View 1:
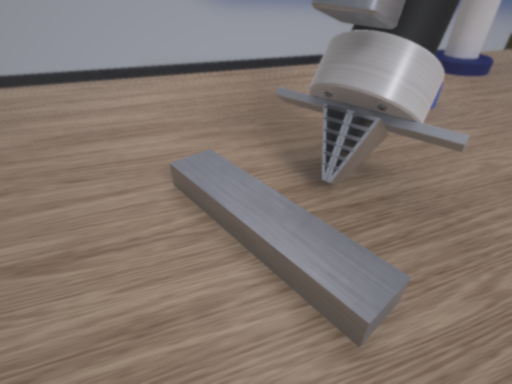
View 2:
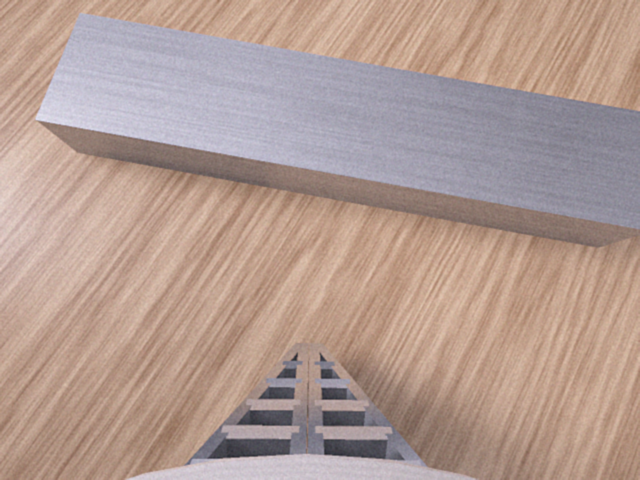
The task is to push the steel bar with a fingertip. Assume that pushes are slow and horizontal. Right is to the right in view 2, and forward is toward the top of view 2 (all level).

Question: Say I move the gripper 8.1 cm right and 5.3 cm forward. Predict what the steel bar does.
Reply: It slides, and turns counterclockwise by about 15° (seen from above).
